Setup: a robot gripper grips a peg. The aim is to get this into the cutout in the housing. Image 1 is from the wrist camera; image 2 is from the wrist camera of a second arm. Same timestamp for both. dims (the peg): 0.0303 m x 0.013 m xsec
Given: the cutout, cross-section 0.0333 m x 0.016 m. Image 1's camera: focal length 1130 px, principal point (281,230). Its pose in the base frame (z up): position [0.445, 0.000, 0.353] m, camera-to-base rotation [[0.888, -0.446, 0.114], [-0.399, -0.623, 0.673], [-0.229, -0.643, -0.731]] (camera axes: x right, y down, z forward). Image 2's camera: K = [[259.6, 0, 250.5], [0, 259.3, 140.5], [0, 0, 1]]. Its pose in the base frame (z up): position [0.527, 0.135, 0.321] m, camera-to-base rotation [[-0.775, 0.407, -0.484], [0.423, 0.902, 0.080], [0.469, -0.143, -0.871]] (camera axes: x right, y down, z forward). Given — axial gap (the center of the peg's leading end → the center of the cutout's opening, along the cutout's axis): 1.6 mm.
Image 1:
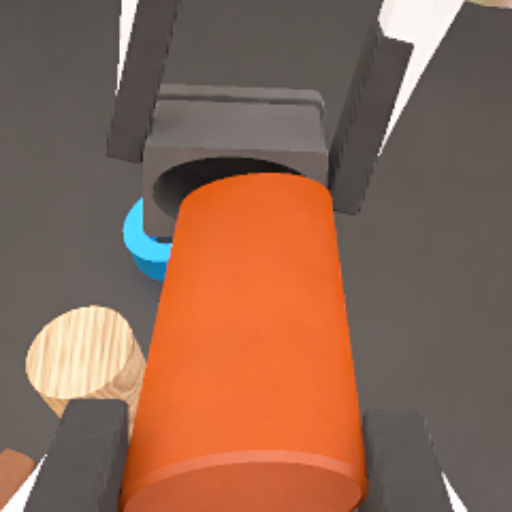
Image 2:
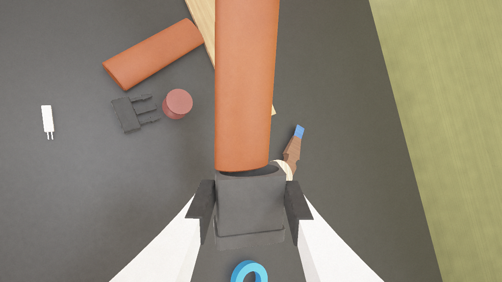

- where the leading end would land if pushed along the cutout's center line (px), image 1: (255,200)
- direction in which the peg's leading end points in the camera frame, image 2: [-0.05, 0.95, 0.31]
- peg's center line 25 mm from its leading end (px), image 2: (243,122)
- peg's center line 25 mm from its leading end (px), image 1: (253,252)
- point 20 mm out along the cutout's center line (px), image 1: (233,232)
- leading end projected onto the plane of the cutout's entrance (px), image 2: (241,169)
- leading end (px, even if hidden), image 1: (255,202)
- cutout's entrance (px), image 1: (235,194)
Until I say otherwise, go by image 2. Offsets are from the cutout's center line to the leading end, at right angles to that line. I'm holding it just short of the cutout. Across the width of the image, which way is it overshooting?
To the left.
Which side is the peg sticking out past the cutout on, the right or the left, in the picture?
left
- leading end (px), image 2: (241,166)
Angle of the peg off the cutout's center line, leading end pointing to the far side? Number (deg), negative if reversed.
-1
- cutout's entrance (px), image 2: (249,169)
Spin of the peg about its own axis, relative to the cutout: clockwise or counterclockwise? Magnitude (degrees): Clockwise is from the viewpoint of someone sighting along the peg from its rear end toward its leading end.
counterclockwise, 9°
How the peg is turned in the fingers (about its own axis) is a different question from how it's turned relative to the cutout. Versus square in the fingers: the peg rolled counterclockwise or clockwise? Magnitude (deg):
counterclockwise, 9°
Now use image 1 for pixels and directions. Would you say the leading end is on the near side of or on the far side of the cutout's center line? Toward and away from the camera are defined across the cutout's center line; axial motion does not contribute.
far side
